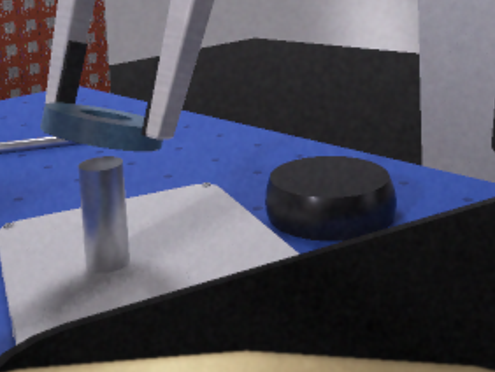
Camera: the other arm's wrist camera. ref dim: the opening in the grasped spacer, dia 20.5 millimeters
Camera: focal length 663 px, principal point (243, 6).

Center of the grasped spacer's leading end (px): (101, 137)
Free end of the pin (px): (100, 163)
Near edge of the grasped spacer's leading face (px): (104, 148)
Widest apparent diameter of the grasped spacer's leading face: 123 px
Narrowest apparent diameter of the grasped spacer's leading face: 18 px
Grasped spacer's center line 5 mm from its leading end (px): (104, 124)
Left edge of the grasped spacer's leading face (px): (40, 127)
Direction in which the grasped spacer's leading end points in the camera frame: [-0.19, 0.98, -0.08]
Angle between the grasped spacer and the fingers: 0°
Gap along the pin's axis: 8.9 mm
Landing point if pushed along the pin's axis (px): (103, 160)
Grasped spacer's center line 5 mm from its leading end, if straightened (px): (100, 125)
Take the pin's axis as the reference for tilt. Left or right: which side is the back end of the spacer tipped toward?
Right
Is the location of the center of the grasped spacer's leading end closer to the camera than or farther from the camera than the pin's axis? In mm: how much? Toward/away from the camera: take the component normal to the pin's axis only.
Farther, 3.7 mm
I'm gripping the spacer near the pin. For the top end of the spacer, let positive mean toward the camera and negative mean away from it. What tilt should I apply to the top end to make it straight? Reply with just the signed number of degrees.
7
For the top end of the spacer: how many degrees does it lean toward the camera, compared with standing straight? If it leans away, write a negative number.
-7°
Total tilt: 17°
